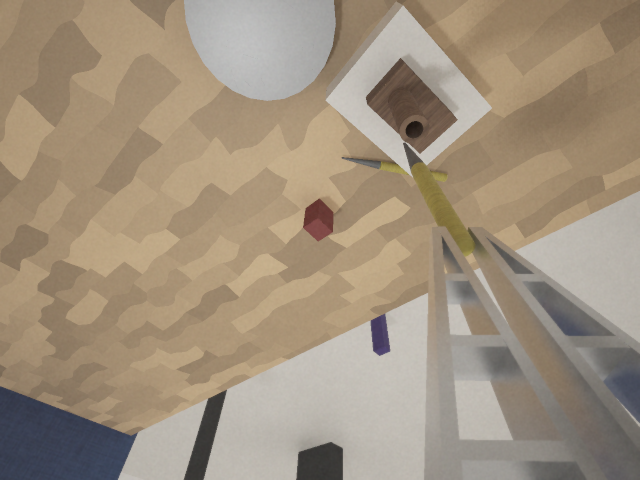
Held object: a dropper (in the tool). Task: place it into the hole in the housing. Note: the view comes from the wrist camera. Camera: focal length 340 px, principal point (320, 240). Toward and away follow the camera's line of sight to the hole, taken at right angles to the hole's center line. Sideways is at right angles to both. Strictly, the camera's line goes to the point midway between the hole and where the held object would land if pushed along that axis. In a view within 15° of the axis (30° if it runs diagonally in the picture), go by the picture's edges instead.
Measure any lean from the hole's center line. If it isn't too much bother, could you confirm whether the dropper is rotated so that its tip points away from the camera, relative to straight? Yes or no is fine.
Yes
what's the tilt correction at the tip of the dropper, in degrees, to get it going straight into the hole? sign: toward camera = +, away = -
+3°
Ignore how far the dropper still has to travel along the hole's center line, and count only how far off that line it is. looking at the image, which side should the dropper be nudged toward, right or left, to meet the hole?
right
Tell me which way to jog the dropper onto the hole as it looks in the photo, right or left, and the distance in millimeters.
Right, 8 millimeters
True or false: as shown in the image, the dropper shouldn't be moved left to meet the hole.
True
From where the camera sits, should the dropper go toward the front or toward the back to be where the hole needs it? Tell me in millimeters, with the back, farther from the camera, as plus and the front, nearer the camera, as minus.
-4 mm
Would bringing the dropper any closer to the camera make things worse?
No
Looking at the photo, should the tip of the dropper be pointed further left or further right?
It should be pointed further right.
